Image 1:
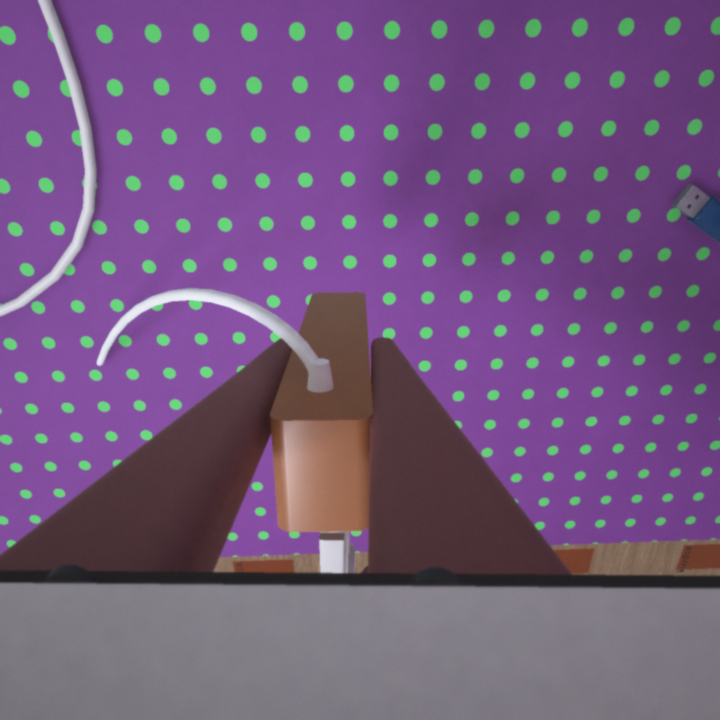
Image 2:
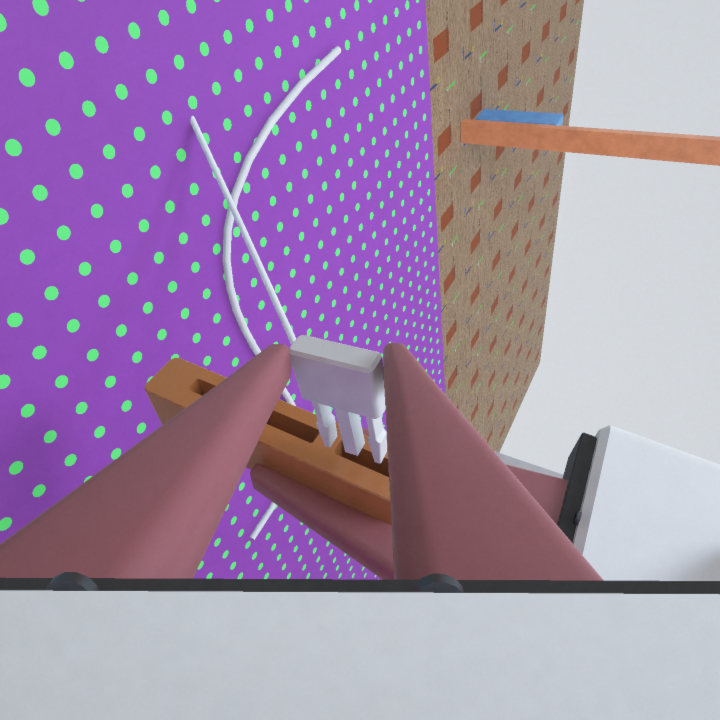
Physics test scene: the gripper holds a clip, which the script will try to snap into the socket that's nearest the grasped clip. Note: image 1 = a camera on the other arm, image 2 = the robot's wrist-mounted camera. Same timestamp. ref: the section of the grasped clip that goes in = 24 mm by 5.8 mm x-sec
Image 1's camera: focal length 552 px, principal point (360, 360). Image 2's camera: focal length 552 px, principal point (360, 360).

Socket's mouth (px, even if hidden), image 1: (324, 488)
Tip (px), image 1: (335, 508)
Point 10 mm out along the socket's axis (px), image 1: (325, 524)
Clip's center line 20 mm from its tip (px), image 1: (336, 566)
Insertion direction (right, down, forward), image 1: [-0.01, -0.94, -0.33]
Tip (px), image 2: (355, 448)
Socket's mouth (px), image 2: (367, 459)
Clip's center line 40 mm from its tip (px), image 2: (336, 365)
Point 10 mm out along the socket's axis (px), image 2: (367, 443)
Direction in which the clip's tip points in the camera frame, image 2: [0.13, 0.72, 0.68]
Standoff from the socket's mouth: 7.7 mm
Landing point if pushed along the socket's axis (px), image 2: (356, 460)
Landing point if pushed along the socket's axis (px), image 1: (334, 480)
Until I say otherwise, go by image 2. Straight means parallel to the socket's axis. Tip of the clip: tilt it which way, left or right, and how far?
6° to the left
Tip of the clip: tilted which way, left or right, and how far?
6° to the right
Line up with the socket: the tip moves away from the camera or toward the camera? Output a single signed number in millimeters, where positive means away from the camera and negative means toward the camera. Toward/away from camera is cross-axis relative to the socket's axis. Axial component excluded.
+0.3
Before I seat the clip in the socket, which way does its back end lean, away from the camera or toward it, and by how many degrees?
Away from the camera, by 4 degrees.
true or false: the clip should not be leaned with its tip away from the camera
false
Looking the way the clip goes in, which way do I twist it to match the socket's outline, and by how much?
Clockwise, 2°
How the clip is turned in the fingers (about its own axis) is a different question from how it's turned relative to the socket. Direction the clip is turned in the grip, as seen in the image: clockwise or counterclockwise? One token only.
clockwise
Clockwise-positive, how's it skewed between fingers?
+25°
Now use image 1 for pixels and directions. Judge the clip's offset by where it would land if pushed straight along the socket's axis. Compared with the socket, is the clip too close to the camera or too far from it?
Too far
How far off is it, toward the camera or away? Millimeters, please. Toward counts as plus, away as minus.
-3.2 mm
